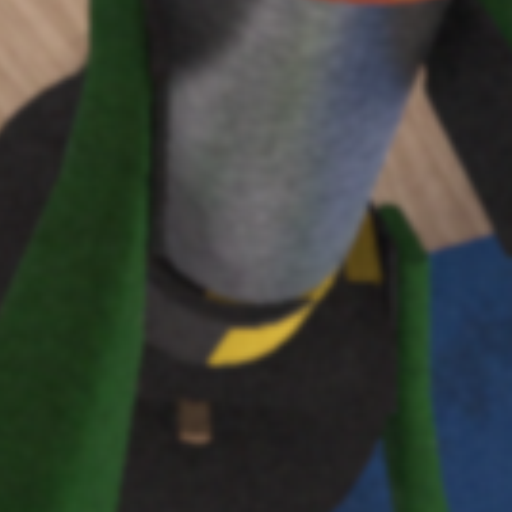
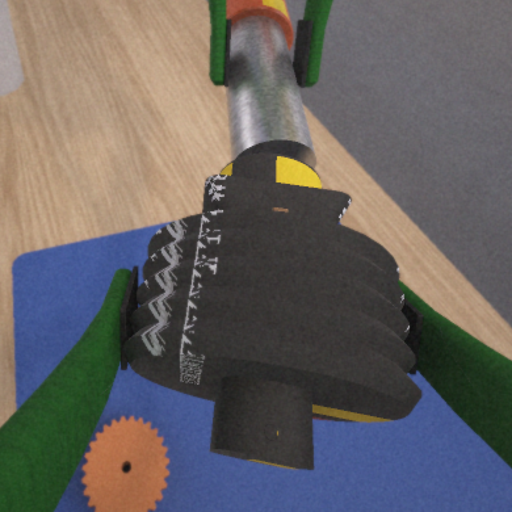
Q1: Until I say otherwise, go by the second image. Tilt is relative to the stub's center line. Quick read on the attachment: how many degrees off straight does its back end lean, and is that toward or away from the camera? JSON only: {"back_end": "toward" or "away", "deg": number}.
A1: {"back_end": "toward", "deg": 2.6}

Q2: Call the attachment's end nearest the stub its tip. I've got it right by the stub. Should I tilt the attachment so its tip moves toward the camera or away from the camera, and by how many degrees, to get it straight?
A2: Tip toward the camera, 2.6°

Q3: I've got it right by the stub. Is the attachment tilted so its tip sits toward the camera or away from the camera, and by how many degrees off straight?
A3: Tip away from the camera, 2.6°

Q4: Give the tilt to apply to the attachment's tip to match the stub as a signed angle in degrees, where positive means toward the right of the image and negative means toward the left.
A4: -8.6°

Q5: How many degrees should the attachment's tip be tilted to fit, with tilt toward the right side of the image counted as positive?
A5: -8.6°

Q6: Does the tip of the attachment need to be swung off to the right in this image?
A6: No.

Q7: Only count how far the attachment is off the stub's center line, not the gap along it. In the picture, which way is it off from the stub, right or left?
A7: left

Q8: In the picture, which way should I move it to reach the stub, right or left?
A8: right

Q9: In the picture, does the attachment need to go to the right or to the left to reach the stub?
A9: It needs to go to the right.

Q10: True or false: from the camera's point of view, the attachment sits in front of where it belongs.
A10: False
